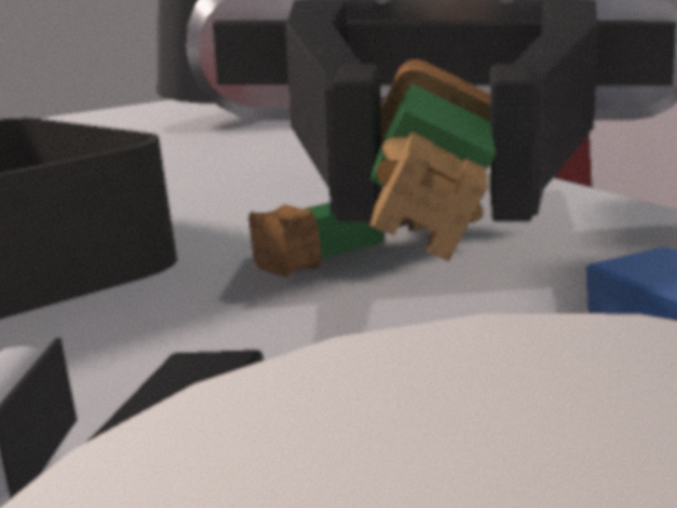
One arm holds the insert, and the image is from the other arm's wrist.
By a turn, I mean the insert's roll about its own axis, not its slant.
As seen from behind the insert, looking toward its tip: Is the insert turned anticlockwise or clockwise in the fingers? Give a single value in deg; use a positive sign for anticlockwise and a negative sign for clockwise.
+26

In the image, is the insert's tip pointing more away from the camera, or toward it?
toward

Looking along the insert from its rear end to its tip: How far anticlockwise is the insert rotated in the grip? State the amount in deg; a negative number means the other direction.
+26
